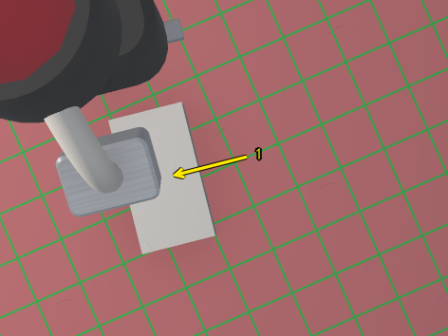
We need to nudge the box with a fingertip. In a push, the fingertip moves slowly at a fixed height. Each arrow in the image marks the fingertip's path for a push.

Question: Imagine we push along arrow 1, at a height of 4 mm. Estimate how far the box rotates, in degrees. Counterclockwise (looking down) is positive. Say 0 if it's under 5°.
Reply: 0
